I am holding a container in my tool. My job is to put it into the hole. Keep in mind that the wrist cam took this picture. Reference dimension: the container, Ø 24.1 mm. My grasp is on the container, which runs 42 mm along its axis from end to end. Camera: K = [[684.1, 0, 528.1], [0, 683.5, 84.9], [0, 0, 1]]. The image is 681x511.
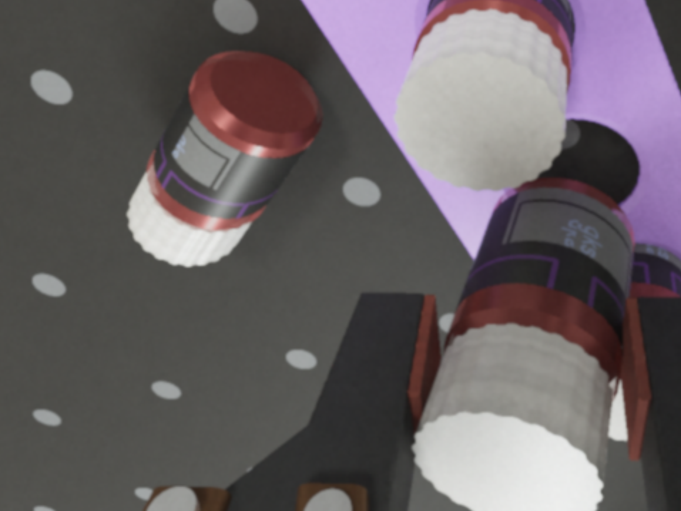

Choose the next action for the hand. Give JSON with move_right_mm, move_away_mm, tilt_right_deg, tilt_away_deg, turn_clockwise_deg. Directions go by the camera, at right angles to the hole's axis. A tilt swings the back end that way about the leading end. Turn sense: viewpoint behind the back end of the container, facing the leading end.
{"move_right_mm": 1.7, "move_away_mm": 2.5, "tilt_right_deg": 8, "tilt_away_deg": 1, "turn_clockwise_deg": 0}
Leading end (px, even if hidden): [563, 226]
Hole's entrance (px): [573, 175]
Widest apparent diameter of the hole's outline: 133 px
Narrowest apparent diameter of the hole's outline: 102 px
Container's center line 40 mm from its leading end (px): [508, 457]
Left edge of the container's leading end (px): [505, 218]
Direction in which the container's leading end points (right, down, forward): [0.20, -0.52, 0.83]
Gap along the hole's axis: 16 mm
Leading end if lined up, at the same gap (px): [572, 237]
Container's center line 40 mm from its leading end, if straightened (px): [555, 465]
